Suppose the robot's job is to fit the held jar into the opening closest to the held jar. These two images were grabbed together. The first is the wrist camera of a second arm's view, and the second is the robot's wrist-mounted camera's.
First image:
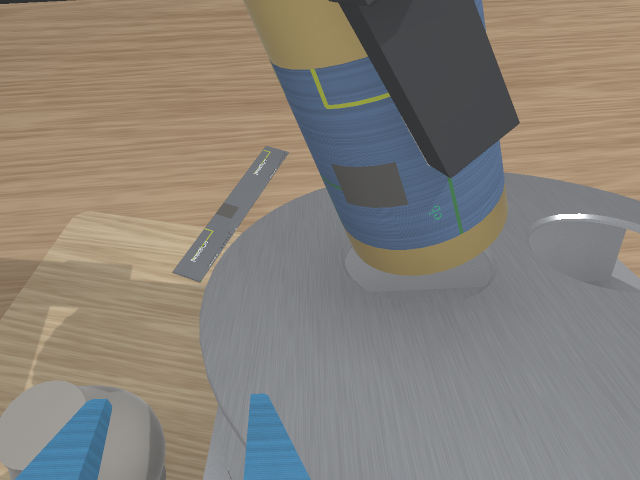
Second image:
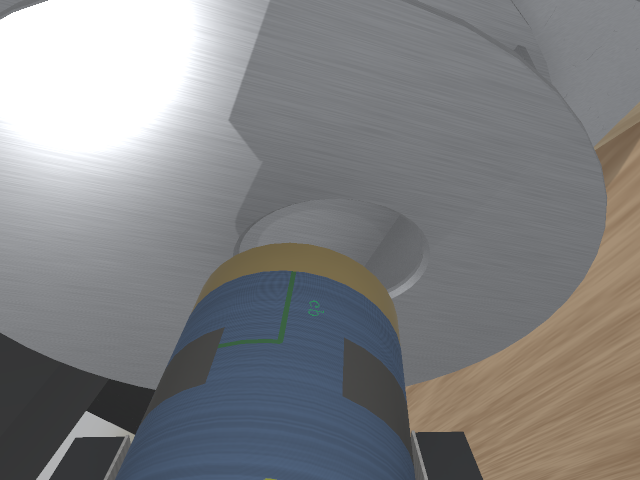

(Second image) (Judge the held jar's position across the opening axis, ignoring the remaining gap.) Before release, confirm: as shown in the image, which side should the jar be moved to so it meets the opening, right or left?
Right
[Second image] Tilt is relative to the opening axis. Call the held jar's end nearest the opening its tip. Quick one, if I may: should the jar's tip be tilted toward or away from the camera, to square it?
Toward
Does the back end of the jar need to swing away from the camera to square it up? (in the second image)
Yes
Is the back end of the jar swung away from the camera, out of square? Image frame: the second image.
No
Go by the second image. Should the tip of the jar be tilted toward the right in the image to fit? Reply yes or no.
no
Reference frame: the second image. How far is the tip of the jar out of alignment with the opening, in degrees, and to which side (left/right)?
5 degrees, right
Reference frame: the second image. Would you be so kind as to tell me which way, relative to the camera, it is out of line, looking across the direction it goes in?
Toward the camera
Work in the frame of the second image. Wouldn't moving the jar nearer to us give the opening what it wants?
No
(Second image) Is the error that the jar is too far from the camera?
No
